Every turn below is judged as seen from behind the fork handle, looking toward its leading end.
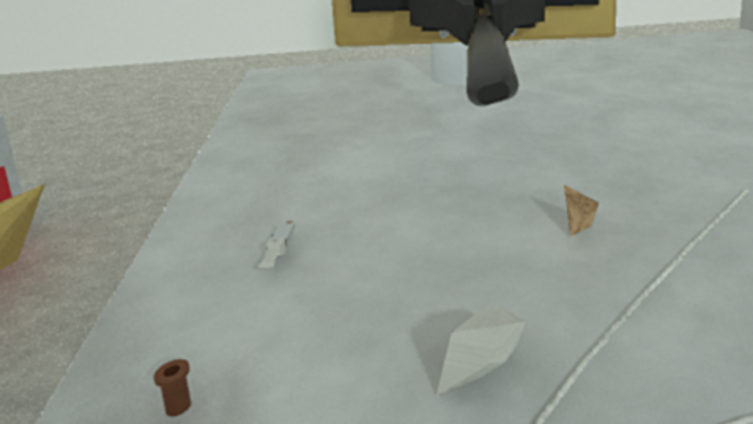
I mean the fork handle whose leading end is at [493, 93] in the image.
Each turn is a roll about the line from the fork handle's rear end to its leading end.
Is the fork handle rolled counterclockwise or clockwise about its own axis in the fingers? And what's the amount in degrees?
clockwise, 14 deg
